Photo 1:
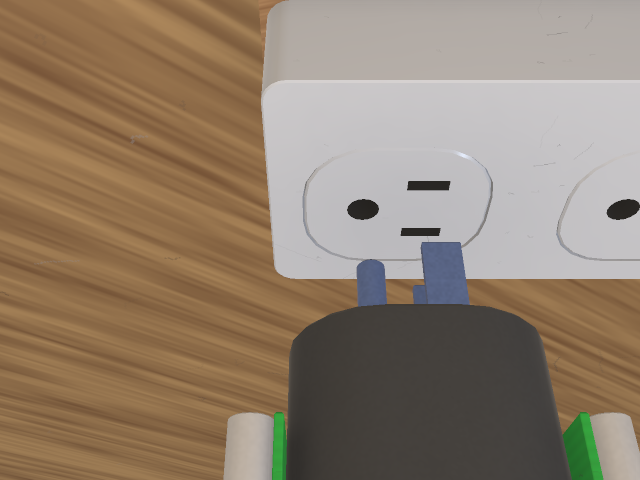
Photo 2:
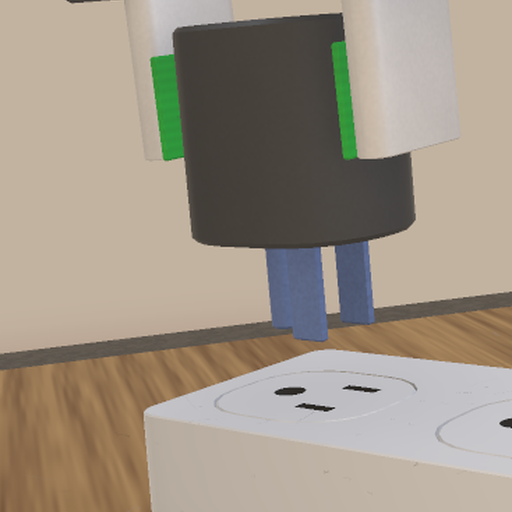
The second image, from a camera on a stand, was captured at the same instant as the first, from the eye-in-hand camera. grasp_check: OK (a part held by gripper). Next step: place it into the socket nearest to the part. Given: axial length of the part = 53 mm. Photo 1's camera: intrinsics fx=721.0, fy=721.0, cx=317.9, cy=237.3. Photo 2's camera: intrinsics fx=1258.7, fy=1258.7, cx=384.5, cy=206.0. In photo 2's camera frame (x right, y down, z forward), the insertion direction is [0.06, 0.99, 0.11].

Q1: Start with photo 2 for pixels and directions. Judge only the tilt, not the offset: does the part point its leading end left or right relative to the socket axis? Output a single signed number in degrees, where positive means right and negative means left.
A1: 1

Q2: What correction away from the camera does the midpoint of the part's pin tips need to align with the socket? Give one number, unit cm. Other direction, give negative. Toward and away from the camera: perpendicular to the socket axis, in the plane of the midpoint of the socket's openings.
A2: 0.1

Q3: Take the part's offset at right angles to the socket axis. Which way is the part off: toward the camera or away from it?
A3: Toward the camera, 1 mm.

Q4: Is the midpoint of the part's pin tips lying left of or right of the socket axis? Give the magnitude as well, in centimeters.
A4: 0.0 cm

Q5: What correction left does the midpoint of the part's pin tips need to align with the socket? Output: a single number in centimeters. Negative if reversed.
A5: 0.0

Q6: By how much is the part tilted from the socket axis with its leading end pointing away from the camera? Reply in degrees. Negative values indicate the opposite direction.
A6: 1

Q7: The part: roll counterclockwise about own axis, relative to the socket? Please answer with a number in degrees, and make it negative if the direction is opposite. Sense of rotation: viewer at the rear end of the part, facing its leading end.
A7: 0
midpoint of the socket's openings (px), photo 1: (395, 209)
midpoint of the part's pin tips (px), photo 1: (405, 265)
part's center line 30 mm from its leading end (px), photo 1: (419, 435)
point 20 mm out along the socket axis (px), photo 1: (404, 303)
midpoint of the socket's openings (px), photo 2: (315, 394)
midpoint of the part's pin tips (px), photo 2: (311, 329)
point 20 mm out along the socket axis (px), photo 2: (307, 281)
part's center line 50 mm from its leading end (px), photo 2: (286, 37)
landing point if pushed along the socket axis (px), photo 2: (316, 396)
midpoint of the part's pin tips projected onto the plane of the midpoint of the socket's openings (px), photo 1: (400, 212)

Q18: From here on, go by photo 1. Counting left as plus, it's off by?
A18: -1 mm

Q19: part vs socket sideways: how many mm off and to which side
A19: 1 mm, right
